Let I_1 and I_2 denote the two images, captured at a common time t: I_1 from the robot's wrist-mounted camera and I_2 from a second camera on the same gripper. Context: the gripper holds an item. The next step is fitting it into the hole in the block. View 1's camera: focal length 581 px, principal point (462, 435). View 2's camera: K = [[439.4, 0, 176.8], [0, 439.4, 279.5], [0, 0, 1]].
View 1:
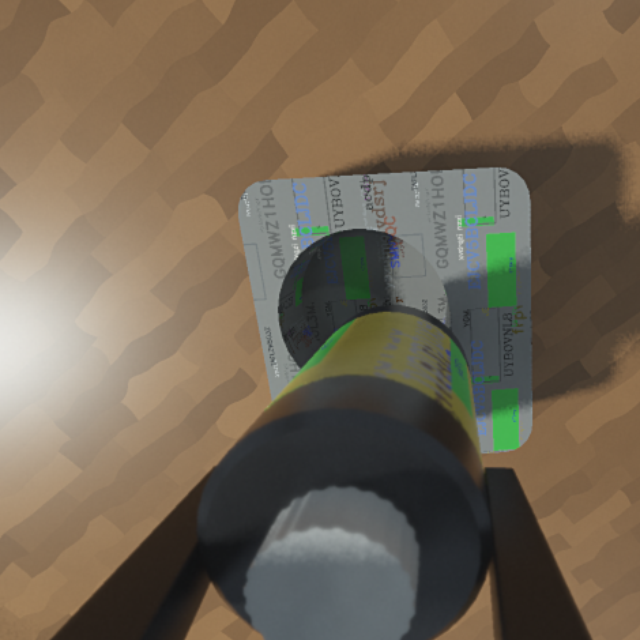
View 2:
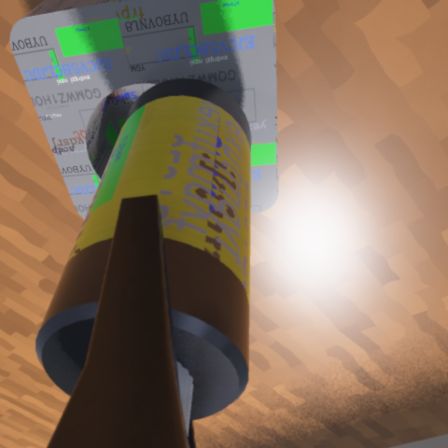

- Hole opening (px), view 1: (365, 319)
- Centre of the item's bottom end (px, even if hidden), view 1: (396, 378)
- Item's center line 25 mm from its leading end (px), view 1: (389, 403)
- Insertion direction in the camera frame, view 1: [-0.06, -0.37, 0.93]
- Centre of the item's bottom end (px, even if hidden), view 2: (187, 140)
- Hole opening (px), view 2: (151, 152)
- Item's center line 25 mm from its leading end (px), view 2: (179, 179)
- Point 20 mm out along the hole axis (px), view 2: (143, 178)
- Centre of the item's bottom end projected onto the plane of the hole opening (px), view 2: (190, 126)
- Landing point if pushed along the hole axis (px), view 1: (397, 369)
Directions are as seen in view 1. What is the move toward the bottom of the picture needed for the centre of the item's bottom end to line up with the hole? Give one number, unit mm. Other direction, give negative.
-16.9
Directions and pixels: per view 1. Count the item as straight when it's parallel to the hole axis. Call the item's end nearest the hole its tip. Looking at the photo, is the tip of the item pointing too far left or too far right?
It's pointing too far right.
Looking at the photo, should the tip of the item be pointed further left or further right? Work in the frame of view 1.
It should be pointed further left.
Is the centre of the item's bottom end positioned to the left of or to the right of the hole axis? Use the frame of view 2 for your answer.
Right
